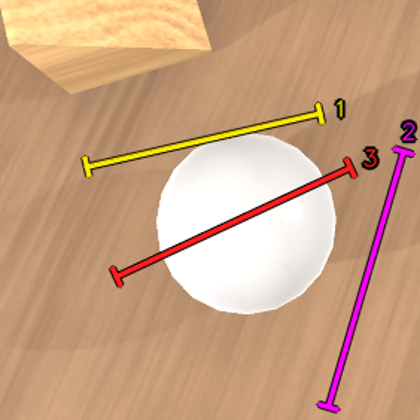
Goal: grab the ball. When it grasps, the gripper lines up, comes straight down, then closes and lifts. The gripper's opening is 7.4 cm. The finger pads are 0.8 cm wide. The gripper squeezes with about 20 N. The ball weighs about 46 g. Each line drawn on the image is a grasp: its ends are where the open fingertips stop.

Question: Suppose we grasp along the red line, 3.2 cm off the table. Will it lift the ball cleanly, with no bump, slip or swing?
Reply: Yes.
